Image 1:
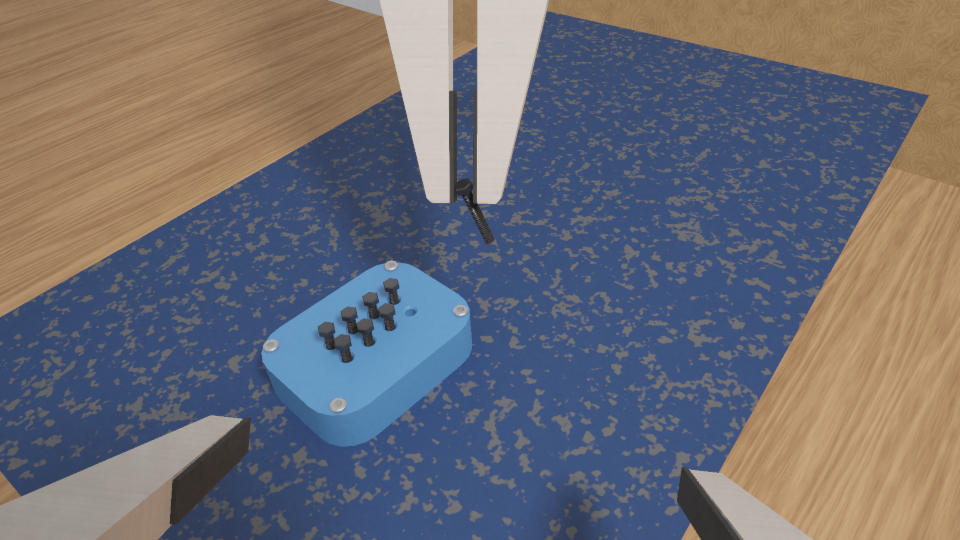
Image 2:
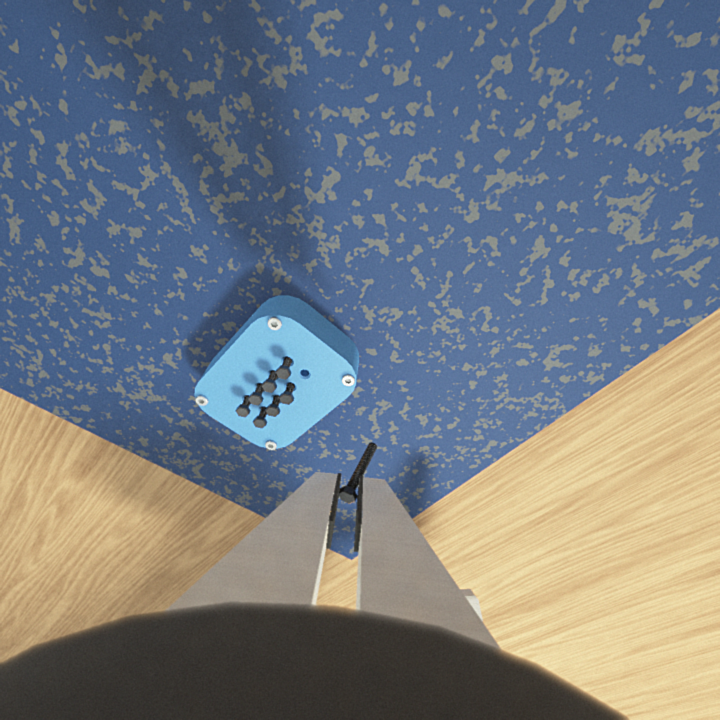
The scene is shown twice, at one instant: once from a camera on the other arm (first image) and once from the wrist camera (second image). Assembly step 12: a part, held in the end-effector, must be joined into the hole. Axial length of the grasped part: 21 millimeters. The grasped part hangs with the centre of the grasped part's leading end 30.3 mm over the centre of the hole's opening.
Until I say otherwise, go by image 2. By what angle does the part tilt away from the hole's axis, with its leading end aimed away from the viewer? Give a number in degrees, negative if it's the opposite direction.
-4
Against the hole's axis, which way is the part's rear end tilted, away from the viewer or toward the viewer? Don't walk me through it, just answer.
away
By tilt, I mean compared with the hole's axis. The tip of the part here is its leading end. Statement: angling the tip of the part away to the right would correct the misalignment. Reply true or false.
false
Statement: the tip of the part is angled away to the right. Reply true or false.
true
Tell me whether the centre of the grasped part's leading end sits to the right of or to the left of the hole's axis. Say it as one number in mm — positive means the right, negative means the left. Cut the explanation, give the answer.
27
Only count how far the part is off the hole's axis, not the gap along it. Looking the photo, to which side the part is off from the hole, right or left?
Right
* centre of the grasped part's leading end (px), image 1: (489, 240)
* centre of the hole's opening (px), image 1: (410, 311)
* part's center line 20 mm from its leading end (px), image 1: (463, 185)
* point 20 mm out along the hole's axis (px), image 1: (402, 263)
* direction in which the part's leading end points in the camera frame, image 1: [0.36, 0.69, 0.63]
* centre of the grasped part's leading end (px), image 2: (373, 445)
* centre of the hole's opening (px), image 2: (304, 374)
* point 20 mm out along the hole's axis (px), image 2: (293, 410)
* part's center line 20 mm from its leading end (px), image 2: (346, 495)
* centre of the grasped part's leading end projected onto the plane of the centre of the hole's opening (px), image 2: (376, 384)
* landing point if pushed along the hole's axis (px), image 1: (493, 316)
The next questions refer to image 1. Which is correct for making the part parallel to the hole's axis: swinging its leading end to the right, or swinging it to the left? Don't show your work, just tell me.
left
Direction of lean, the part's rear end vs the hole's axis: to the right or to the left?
left
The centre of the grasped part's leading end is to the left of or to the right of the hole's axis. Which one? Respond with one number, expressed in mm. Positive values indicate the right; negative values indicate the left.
26
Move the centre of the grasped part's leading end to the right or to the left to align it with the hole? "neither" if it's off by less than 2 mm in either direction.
left
